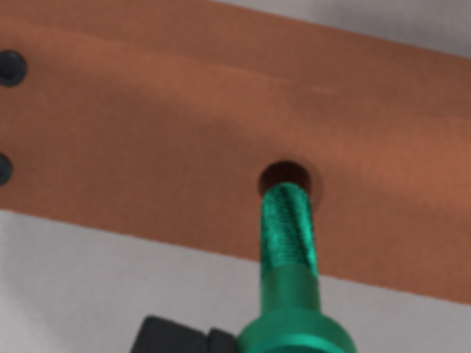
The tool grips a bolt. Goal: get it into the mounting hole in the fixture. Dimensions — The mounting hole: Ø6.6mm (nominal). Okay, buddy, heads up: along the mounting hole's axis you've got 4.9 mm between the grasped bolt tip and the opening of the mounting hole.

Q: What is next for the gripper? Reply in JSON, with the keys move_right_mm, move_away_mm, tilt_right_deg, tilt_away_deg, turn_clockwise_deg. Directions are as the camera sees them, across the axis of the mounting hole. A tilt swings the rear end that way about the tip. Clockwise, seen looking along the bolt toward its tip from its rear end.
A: {"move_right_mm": 0.0, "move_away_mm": 0.0, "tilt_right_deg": 0, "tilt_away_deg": 0, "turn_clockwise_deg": 0}
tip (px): (285, 206)
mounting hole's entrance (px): (285, 190)
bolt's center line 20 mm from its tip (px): (289, 286)
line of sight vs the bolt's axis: 23°
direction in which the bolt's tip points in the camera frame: [-0.01, -0.40, 0.91]
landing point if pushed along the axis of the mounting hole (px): (285, 190)
